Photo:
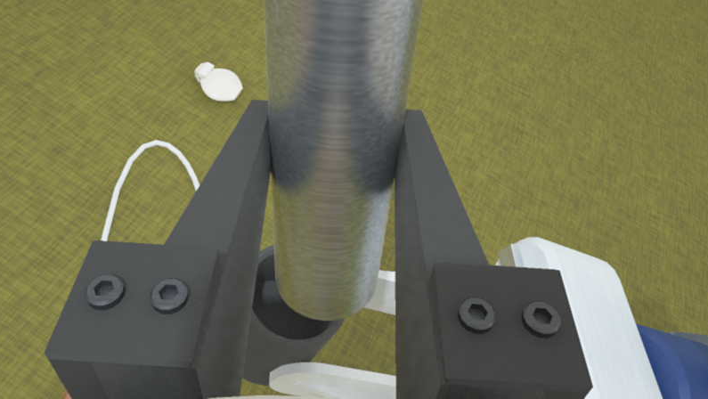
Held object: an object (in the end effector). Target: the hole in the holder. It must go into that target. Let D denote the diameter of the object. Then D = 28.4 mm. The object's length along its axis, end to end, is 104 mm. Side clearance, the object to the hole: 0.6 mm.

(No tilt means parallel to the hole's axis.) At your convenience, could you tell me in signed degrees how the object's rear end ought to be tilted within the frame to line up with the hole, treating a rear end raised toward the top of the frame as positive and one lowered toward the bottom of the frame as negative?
-8°

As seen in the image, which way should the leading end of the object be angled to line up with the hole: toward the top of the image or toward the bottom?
top

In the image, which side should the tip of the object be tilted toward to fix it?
Left

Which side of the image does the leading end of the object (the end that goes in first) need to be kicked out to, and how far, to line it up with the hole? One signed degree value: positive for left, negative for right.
16°

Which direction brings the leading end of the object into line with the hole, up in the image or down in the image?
Up

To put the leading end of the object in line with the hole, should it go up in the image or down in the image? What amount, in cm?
Up, 0.54 cm
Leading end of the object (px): (326, 274)
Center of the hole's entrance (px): (296, 291)
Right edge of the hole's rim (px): (340, 298)
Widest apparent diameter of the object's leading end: 102 px
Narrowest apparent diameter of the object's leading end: 86 px
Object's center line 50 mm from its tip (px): (334, 142)
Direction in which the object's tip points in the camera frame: [-0.05, 0.73, 0.68]
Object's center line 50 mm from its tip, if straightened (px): (399, 173)
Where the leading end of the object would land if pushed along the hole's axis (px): (301, 309)
